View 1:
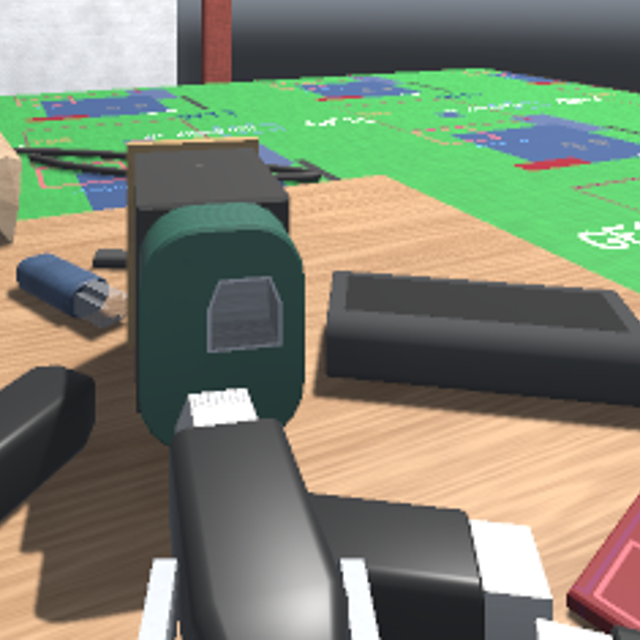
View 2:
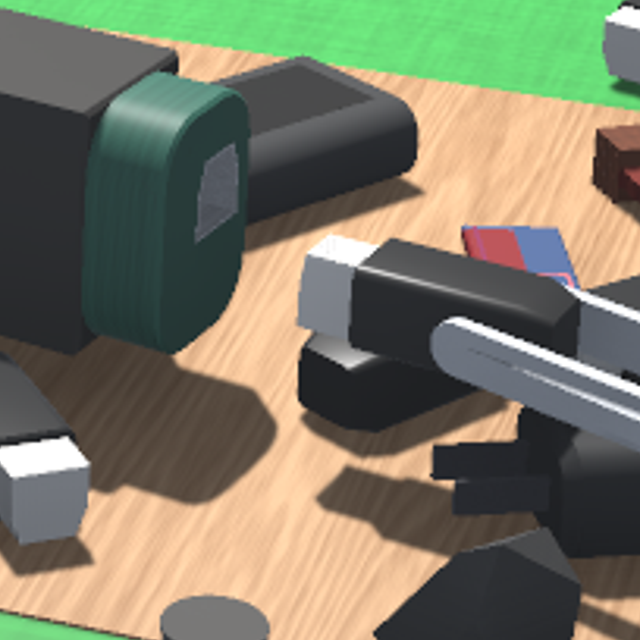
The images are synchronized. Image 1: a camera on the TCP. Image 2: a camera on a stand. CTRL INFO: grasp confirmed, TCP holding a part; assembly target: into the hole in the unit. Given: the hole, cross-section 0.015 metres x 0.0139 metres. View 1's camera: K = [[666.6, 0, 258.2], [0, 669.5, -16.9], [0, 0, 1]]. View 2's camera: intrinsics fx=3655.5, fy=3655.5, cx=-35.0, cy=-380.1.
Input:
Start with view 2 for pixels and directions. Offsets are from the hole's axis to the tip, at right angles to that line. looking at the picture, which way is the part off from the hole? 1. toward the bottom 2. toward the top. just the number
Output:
1
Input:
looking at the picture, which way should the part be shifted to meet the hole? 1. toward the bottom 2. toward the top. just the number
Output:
2
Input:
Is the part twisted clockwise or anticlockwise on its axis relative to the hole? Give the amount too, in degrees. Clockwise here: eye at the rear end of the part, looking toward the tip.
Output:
clockwise, 1°
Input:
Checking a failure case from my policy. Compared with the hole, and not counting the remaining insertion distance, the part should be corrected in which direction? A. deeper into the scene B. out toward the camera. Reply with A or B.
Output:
A
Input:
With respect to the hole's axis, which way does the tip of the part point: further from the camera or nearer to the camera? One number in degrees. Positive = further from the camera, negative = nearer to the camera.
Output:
-1
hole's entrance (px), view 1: [245, 313]
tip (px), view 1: [216, 428]
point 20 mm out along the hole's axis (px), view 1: [263, 365]
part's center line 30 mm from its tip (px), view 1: [250, 574]
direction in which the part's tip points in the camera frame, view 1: [-0.21, 0.01, 0.98]
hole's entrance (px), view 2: [218, 189]
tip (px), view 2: [314, 277]
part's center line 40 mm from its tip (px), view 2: [523, 331]
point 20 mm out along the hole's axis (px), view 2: [315, 215]
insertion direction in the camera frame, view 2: [-0.86, -0.16, 0.49]
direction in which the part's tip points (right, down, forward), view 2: [-0.87, -0.15, 0.47]
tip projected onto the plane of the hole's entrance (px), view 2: [193, 245]
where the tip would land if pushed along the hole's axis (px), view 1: [201, 353]
